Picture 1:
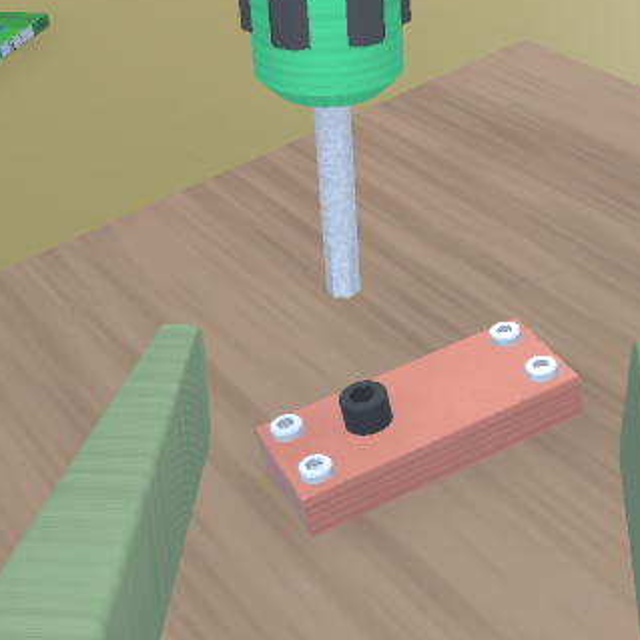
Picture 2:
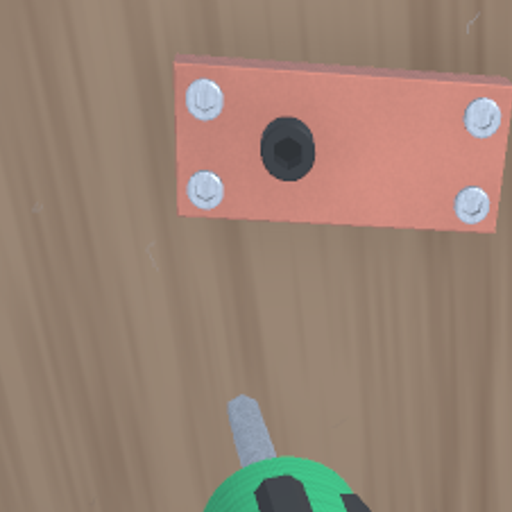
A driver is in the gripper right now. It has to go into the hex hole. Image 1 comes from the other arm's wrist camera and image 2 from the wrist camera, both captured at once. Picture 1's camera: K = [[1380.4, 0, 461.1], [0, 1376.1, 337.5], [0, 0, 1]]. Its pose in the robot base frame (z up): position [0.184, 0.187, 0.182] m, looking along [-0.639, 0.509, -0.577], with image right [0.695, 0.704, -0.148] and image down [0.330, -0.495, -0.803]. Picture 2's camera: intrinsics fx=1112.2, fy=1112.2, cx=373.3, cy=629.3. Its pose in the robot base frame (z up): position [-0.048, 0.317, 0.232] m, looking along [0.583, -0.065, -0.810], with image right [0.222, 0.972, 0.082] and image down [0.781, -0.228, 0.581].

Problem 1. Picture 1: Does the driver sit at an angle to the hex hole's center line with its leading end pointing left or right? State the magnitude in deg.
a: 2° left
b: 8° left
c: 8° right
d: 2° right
b
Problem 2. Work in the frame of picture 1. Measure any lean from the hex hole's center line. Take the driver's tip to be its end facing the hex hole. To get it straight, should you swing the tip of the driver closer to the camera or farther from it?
farther
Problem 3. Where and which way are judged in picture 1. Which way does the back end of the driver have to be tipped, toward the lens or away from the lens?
Toward the lens
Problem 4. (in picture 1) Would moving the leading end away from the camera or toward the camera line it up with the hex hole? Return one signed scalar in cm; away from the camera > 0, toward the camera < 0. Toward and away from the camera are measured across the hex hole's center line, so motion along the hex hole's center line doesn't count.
3.09
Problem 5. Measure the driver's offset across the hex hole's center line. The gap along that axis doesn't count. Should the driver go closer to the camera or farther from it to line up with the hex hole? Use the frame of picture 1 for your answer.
Farther
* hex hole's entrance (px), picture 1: [362, 394]
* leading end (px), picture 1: [343, 291]
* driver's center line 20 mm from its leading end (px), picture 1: [336, 180]
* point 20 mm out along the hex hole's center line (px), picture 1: [342, 313]
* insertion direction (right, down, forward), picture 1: [0.15, 0.80, 0.58]
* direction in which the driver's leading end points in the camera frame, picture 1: [0.01, 0.85, 0.53]
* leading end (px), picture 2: [242, 408]
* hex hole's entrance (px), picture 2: [288, 153]
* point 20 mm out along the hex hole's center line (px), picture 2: [290, 181]
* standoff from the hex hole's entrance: 4.43 cm
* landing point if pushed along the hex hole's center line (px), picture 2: [245, 313]
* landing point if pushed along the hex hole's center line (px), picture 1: [391, 491]
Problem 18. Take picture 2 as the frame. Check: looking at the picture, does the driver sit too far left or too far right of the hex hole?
Too far left
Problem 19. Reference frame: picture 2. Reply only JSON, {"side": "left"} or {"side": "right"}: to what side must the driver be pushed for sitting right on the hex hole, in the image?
{"side": "right"}
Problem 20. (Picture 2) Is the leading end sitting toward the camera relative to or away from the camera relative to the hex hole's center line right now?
away
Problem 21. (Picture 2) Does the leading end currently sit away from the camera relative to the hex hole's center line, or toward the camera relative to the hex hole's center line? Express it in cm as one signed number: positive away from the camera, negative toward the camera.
2.98
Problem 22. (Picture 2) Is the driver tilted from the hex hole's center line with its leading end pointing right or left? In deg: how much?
left, 9°
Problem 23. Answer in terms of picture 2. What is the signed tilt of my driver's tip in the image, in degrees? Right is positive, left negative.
-9°
